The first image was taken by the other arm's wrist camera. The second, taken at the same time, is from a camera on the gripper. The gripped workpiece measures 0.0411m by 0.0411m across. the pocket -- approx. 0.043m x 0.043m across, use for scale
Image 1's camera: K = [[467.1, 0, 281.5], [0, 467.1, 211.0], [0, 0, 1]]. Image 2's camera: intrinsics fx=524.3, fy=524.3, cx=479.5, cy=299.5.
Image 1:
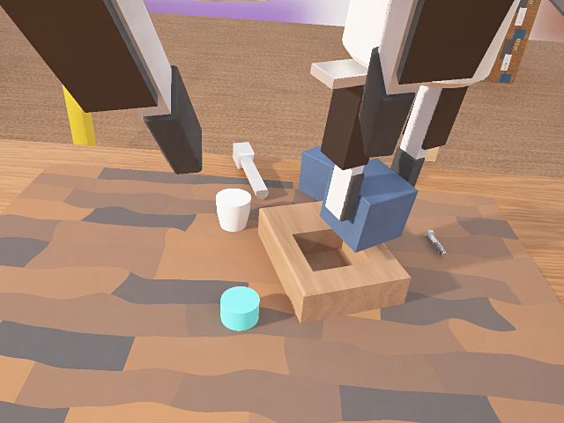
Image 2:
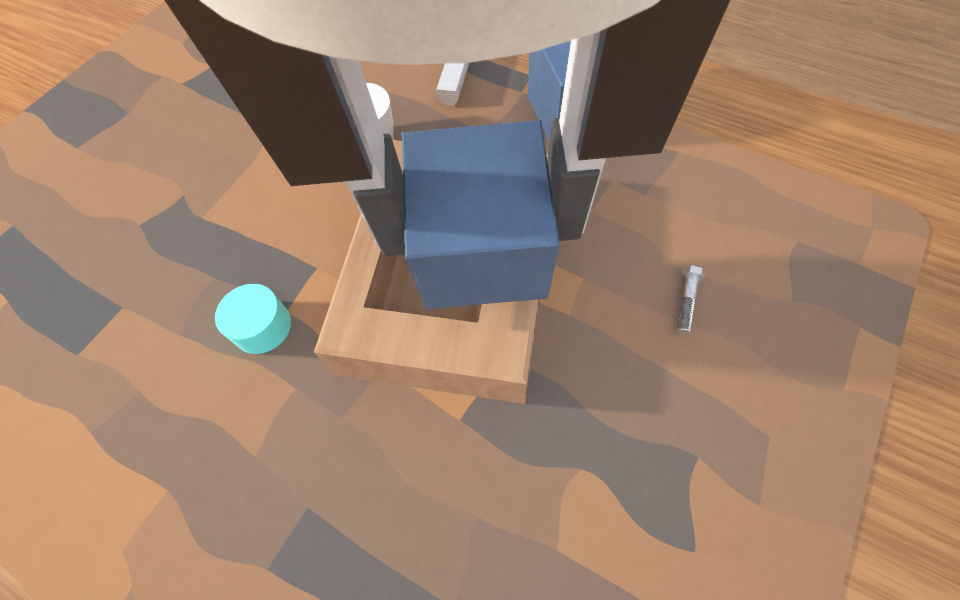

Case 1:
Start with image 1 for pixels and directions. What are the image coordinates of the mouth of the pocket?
(330, 247)
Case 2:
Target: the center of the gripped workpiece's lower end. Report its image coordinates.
(359, 226)
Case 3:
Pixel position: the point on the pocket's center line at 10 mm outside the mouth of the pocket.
(332, 236)
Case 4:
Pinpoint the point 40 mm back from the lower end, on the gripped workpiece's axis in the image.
(373, 180)
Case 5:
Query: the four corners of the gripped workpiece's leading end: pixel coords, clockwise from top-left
(320, 216), (363, 204), (399, 236), (355, 252)
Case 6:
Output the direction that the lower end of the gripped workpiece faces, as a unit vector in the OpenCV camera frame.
[-0.13, 0.78, 0.62]
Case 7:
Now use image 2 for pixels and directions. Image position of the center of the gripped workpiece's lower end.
(482, 249)
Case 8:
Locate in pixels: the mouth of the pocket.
(432, 264)
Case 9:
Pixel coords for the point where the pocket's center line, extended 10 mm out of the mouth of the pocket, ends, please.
(428, 250)
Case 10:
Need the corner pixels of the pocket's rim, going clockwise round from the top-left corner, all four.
(392, 213), (497, 225), (478, 322), (363, 307)
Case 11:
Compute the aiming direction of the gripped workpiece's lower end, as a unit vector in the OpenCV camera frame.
[0.04, 0.36, 0.93]
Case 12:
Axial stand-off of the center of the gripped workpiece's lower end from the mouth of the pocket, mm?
15 mm
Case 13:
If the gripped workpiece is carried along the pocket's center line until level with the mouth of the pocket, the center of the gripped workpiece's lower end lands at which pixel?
(484, 272)
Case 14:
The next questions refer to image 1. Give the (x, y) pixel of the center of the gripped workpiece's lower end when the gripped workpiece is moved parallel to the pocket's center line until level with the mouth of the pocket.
(356, 244)
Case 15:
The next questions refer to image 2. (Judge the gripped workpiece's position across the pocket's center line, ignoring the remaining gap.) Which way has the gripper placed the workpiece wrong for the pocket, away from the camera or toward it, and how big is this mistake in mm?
Toward the camera, 7 mm.
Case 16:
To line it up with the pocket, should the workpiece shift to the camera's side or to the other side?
the other side
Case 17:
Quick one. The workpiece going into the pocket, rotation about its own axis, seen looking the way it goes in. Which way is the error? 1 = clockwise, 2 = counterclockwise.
2
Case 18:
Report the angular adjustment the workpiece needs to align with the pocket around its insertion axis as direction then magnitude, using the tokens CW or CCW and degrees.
CW 13.9
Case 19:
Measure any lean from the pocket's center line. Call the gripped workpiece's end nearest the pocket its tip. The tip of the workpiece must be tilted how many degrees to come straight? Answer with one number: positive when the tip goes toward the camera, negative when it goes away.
+6.8°
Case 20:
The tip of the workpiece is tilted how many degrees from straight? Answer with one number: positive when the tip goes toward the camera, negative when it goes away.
-6.8°
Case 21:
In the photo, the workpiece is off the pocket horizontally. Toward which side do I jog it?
The left side
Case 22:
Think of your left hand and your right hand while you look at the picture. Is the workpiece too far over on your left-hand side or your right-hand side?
It's too far over on the right-hand side.
